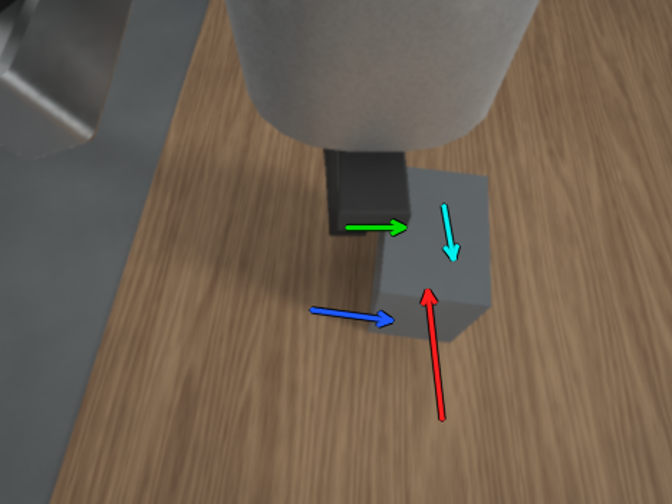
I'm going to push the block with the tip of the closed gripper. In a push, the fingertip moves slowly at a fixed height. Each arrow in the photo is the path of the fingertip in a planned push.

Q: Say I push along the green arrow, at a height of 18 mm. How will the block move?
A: It slides, and turns clockwise by about 30° (seen from above).
